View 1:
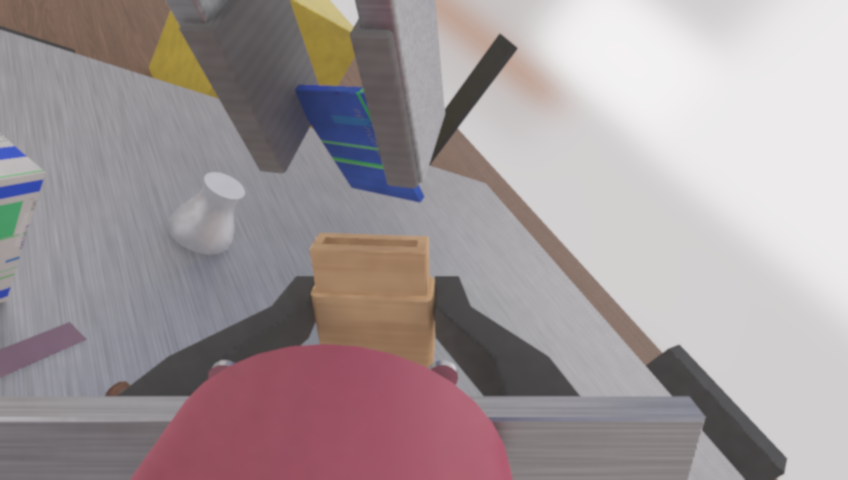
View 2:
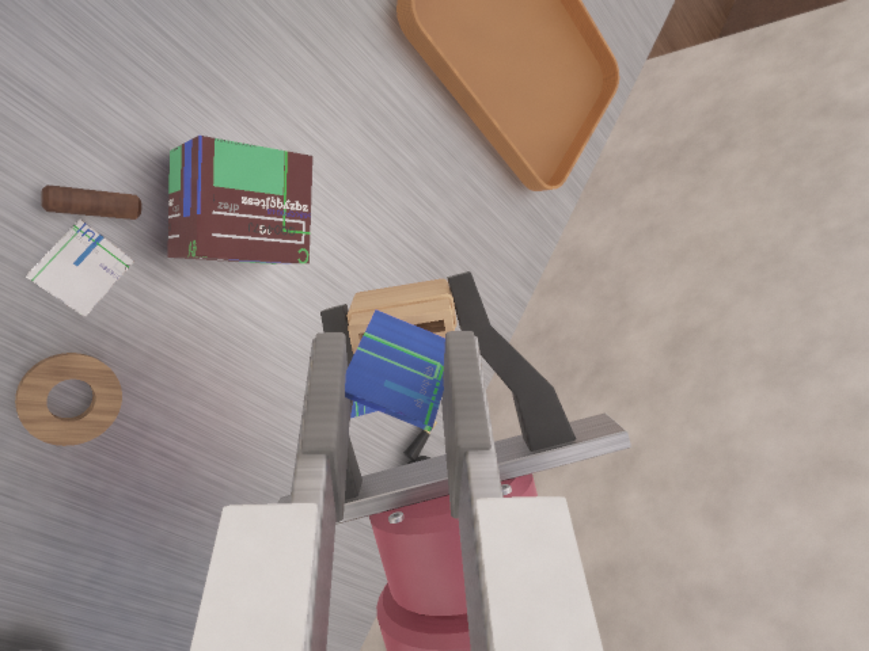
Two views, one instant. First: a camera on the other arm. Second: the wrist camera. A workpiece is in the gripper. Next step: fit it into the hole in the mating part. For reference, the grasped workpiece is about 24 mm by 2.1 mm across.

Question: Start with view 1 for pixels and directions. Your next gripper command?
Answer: Tilt the workpiece's back end 21.1° right and 16.3° to the far side, pivoting on its leading end. Twist it 30.5° counterclockwise, as seen from its back end. Shift the workpiece 5.2 mm left and 3.0 mm to the near side. Then push it straight in.
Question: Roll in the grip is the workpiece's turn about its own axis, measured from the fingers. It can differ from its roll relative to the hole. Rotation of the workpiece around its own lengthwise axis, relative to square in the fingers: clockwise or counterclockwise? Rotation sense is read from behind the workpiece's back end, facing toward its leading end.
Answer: clockwise
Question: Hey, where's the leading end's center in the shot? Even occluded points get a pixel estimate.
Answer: (386, 192)
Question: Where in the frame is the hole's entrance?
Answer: (370, 242)
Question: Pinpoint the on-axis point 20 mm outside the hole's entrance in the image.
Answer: (364, 171)
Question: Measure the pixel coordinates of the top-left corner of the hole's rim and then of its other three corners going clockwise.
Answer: (325, 237), (418, 240), (416, 247), (321, 243)
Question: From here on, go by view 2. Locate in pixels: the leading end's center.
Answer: (415, 328)
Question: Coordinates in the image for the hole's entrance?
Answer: (402, 332)
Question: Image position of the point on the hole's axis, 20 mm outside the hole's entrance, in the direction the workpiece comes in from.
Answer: (401, 352)
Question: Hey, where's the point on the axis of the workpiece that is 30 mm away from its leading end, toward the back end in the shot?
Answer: (386, 404)
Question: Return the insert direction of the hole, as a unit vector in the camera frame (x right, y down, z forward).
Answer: [-0.04, -0.26, 0.96]
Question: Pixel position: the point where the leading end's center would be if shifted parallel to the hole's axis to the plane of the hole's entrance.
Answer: (414, 316)
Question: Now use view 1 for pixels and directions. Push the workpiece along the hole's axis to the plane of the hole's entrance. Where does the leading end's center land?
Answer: (389, 235)
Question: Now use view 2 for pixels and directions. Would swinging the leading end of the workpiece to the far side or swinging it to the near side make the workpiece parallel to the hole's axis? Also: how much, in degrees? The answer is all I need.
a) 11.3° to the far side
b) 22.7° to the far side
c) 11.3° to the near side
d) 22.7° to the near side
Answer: b
